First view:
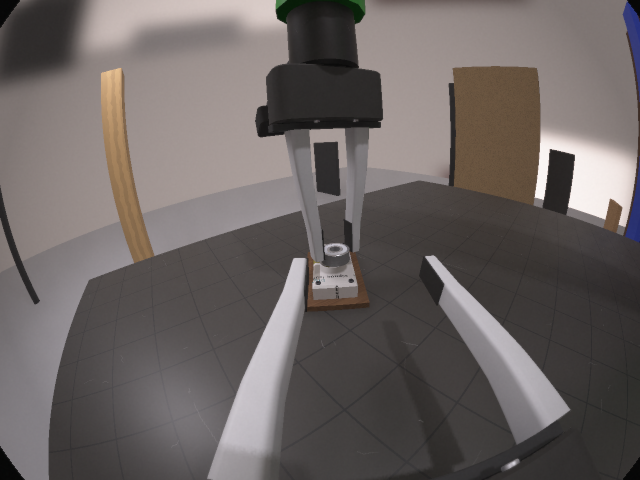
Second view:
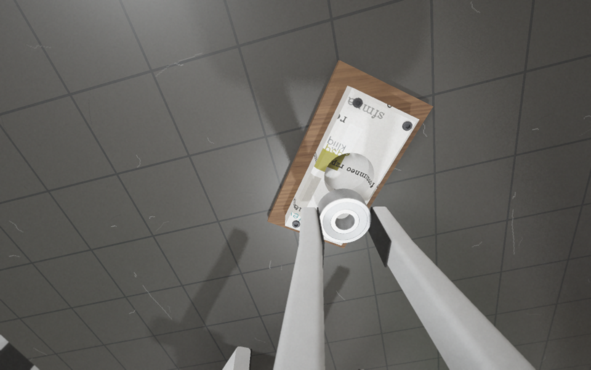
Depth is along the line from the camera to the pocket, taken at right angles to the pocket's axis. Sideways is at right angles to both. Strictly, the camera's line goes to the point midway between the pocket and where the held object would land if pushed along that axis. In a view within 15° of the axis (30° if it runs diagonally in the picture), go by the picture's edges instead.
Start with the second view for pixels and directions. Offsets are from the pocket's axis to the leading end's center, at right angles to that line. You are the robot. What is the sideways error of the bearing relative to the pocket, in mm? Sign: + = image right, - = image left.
-12 mm

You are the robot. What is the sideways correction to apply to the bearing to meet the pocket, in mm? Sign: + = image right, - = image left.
+12 mm

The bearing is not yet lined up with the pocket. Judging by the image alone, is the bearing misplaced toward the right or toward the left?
Toward the left

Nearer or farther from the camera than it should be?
farther

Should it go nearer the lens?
Yes
